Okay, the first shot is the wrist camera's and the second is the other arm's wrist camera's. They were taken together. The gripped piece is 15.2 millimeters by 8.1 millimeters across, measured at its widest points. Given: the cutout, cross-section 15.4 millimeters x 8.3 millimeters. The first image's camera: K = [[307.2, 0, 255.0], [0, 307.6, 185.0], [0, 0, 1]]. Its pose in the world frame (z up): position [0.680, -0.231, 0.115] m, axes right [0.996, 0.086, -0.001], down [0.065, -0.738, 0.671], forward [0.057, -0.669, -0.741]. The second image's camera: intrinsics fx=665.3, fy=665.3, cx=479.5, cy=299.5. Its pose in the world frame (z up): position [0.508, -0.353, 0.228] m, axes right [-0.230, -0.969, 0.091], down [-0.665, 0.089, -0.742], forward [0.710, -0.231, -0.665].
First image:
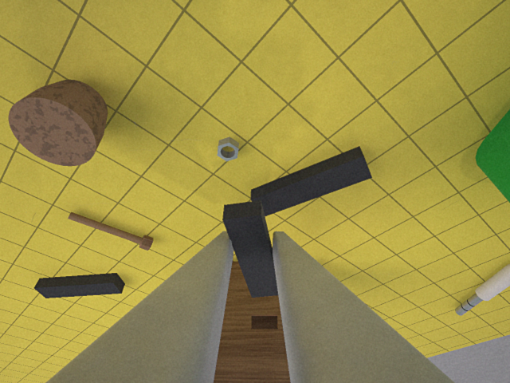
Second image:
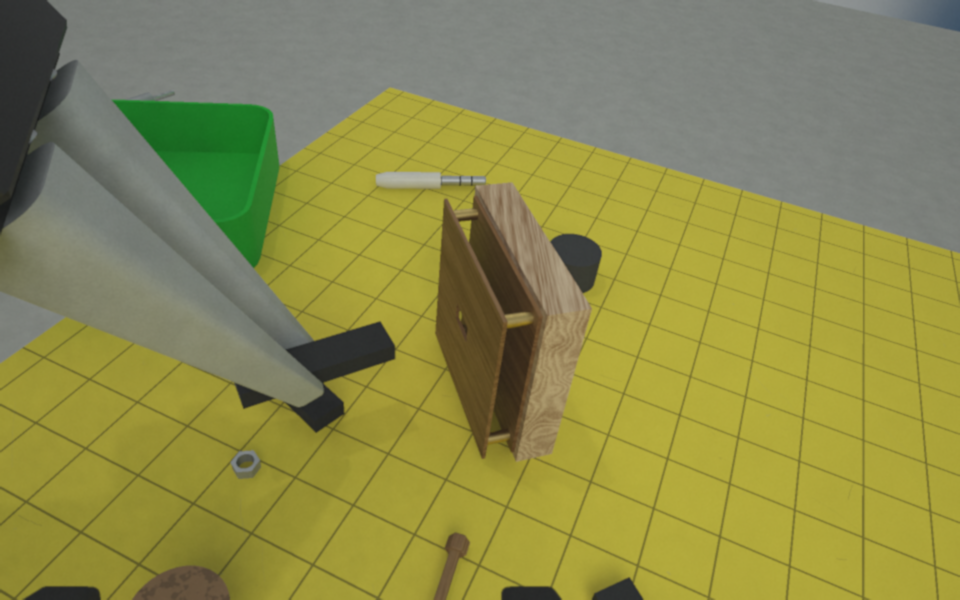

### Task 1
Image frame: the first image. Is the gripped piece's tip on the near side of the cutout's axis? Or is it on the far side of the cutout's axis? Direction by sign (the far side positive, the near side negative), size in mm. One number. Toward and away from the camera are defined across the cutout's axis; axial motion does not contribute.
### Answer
3.1

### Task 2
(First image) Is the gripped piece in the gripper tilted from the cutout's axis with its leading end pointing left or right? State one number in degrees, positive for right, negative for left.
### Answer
10.9

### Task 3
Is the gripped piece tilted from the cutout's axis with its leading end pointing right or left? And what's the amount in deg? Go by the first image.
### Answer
10.9° right

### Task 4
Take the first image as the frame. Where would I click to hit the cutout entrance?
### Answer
(264, 321)

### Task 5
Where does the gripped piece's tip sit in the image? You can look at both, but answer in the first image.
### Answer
(266, 289)

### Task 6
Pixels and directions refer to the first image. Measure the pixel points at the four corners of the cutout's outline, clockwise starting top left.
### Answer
(251, 314), (277, 314), (278, 329), (251, 328)

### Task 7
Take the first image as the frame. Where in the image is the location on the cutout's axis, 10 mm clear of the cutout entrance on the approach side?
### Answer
(265, 313)

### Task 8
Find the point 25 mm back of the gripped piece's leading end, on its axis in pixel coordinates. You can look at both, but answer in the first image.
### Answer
(257, 261)

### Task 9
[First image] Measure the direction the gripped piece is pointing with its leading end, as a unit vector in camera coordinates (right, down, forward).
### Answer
[0.18, 0.74, 0.65]

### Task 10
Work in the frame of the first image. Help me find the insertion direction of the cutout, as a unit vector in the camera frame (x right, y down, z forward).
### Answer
[-0.01, 0.74, 0.67]

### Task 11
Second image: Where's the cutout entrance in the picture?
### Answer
(461, 323)

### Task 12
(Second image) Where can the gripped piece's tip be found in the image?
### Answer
(387, 339)

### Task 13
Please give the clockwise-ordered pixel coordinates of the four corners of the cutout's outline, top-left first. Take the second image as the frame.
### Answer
(457, 303), (467, 328), (466, 342), (455, 317)

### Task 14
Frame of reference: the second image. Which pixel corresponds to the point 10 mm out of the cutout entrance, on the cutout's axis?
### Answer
(438, 326)

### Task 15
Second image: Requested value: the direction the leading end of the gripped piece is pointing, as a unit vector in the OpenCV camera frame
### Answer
[0.87, -0.27, 0.40]

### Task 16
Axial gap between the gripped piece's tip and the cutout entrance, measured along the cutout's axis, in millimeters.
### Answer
31.2 mm

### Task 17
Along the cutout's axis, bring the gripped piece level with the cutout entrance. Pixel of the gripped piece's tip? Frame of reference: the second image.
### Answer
(460, 328)

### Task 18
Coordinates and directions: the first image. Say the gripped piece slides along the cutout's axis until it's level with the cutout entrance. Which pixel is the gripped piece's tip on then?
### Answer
(264, 316)
